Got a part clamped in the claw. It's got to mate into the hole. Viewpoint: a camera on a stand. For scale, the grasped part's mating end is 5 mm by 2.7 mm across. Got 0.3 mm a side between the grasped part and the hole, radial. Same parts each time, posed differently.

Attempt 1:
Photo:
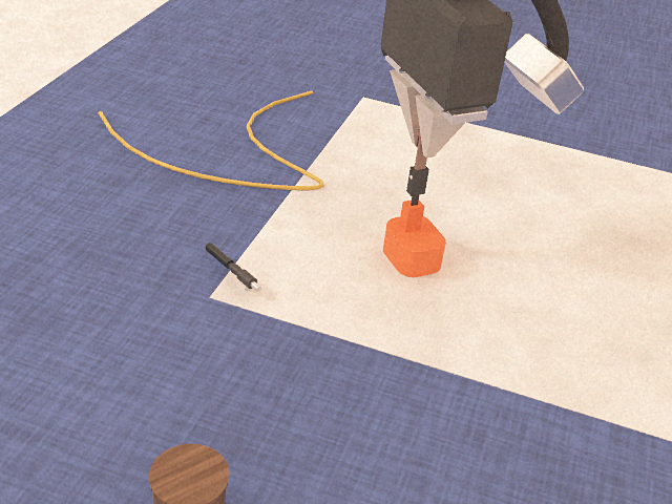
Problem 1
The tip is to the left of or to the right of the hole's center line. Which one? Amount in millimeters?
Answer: 0.0 mm
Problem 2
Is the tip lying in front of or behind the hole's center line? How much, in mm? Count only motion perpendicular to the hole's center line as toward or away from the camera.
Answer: 0.0 mm
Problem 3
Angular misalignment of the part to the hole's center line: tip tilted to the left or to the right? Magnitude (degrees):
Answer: 0°
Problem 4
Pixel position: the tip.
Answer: x=413, y=203

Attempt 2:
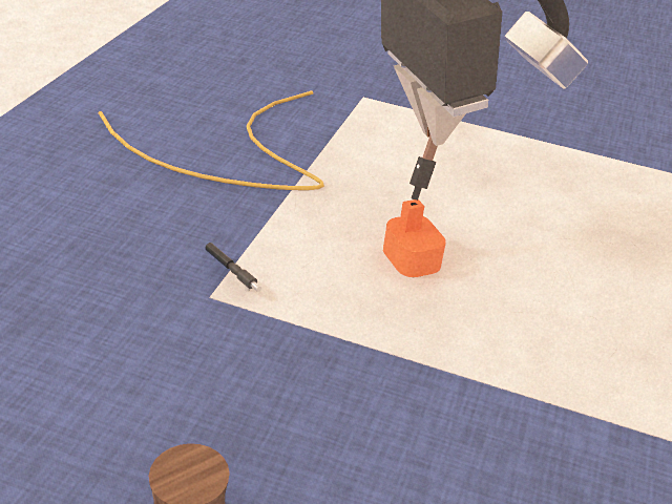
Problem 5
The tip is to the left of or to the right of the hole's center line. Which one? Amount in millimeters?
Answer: 0.5 mm left
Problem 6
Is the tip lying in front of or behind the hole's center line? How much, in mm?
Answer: 1.3 mm in front
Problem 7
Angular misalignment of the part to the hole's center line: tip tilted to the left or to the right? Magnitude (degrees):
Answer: 9° left
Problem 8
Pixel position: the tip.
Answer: x=413, y=199

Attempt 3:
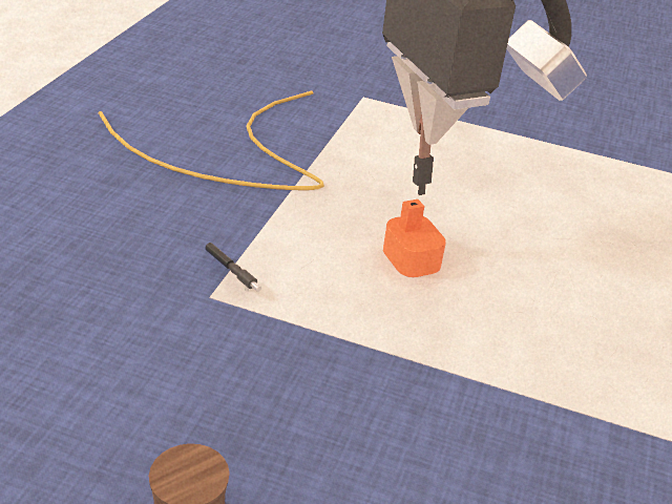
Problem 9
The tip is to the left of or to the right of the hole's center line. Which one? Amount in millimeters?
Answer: 3.6 mm right
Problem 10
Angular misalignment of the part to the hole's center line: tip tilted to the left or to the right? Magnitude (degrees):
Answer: 4° right
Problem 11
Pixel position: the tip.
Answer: x=420, y=194

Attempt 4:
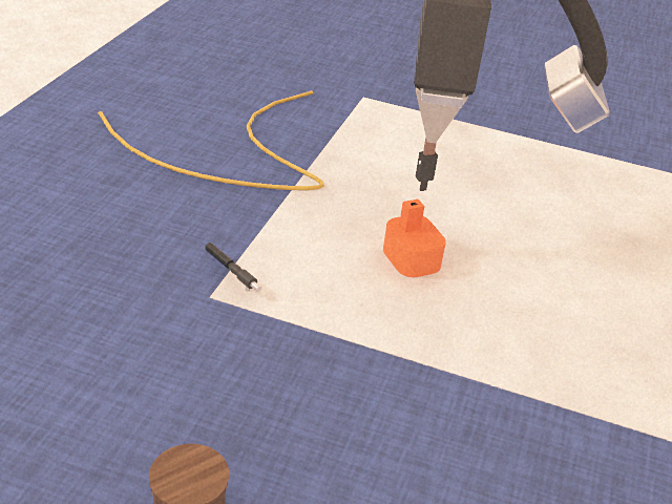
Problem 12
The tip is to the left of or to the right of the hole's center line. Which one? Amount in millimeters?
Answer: 4.1 mm right
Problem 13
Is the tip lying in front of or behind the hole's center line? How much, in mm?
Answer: 2.4 mm behind
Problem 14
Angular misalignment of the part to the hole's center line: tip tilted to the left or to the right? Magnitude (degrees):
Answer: 0°
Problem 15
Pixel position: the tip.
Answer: x=422, y=189

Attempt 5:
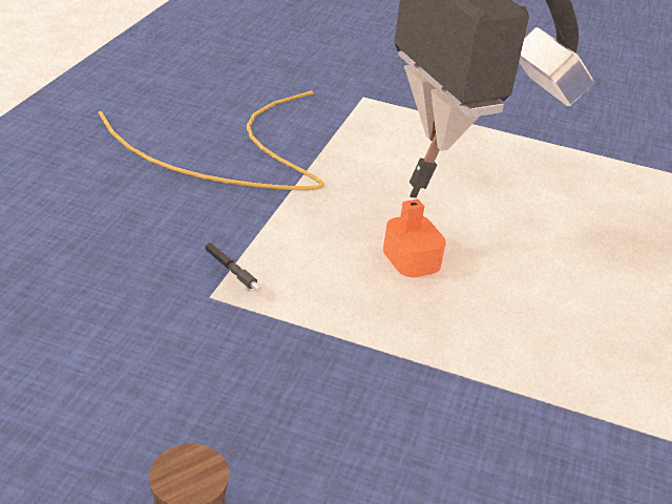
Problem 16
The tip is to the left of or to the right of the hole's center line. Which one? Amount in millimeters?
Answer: 1.7 mm left
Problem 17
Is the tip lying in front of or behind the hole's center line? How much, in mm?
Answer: 6.5 mm behind
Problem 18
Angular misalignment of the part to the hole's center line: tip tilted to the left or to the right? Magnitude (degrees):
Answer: 14° left
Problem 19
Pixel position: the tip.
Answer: x=412, y=196

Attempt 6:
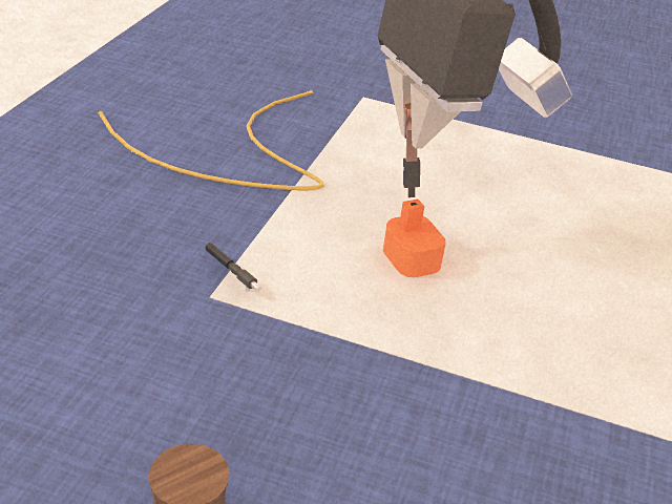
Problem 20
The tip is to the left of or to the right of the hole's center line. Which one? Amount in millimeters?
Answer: 2.4 mm left
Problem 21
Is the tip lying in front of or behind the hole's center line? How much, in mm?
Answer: 4.5 mm behind
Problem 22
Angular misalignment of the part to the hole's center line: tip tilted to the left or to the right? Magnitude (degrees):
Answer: 8° right
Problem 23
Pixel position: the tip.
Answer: x=411, y=196
